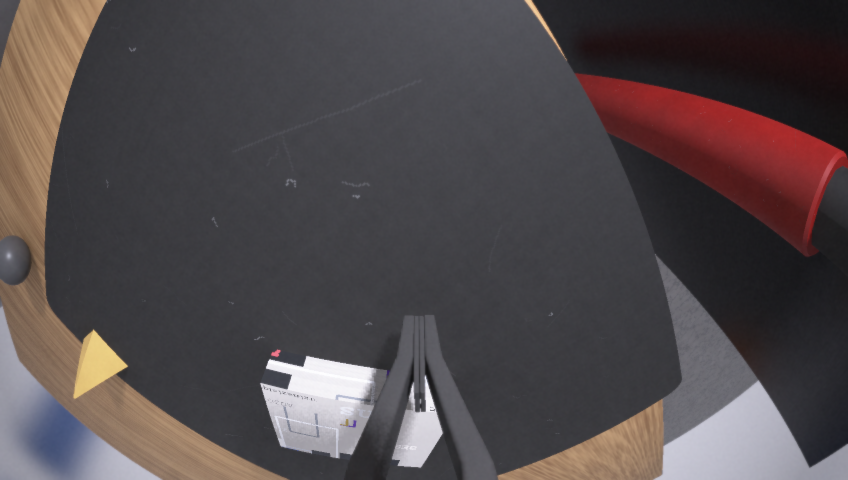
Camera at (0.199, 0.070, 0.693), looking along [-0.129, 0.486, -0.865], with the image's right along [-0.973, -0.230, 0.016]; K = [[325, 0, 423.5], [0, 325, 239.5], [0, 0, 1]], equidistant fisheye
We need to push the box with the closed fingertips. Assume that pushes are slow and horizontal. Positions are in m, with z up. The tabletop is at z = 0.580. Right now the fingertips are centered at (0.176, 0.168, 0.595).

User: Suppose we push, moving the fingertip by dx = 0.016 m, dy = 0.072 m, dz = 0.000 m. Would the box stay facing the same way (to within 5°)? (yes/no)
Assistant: yes

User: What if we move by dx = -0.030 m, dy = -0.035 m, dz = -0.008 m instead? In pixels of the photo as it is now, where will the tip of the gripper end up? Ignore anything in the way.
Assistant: (510, 262)
